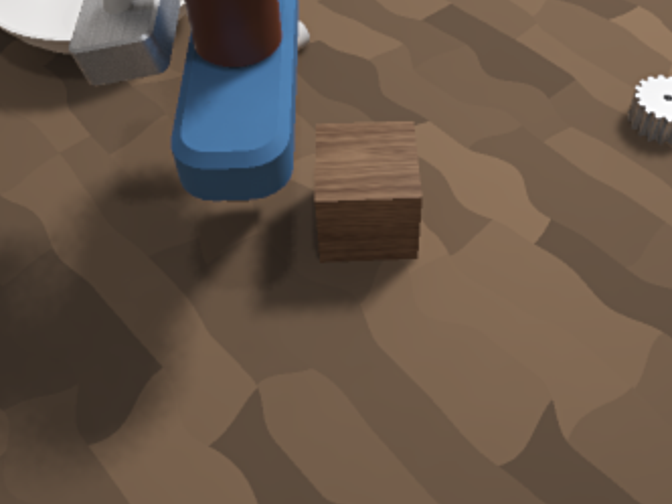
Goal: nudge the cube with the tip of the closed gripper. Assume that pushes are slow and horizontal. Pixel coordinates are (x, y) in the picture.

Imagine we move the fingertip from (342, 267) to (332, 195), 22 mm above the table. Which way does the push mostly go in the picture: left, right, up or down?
up

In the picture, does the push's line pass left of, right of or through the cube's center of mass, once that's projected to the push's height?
Left of it

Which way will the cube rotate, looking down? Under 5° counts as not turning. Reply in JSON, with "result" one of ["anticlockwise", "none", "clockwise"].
{"result": "clockwise"}
